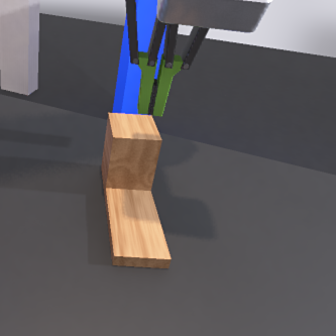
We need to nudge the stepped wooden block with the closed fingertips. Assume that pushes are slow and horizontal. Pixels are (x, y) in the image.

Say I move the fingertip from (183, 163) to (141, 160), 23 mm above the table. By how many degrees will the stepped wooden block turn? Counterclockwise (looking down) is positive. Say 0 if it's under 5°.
16
